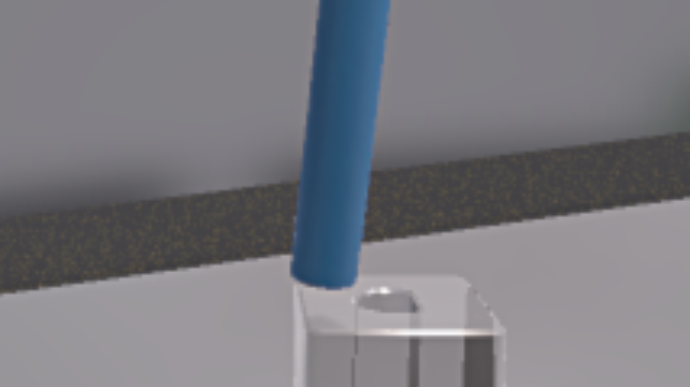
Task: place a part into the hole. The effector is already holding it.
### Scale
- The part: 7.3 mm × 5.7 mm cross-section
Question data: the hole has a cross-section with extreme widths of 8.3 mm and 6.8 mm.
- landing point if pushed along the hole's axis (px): [323, 315]
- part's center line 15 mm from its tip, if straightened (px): [327, 138]
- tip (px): [323, 279]

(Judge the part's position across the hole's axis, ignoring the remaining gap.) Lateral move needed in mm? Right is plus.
7 mm

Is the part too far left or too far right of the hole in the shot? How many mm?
Left, 7 mm

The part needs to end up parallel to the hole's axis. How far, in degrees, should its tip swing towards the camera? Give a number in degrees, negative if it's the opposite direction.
1

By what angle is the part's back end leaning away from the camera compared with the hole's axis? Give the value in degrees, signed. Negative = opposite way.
-1

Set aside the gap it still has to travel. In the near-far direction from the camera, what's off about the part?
It's too near the camera.

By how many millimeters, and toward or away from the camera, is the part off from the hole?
6 mm toward the camera.
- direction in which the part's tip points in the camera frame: [-0.09, 0.98, 0.19]

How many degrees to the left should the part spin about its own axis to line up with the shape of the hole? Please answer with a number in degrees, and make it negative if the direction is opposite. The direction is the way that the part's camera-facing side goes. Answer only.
27

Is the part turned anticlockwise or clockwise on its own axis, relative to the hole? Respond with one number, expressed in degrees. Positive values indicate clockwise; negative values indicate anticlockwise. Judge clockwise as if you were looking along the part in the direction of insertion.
-27
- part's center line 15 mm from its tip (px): [339, 140]
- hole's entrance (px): [392, 300]

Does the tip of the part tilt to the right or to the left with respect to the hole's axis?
left

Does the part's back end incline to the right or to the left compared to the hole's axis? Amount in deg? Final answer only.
5° right
